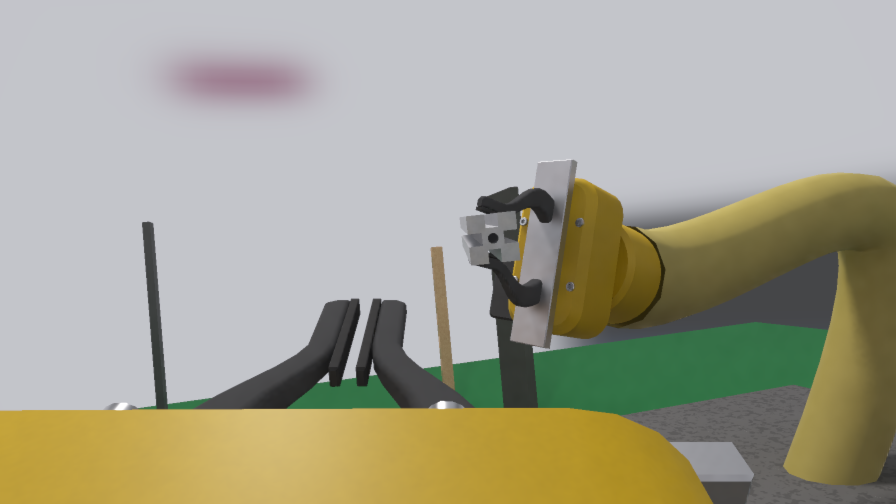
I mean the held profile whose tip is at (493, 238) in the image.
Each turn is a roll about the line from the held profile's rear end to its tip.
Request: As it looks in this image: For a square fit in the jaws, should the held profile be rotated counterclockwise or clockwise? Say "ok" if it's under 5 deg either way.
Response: clockwise

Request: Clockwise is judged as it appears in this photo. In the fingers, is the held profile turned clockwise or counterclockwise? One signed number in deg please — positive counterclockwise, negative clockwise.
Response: 16

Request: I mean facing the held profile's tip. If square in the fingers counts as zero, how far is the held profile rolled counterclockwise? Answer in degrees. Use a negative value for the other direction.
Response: 16
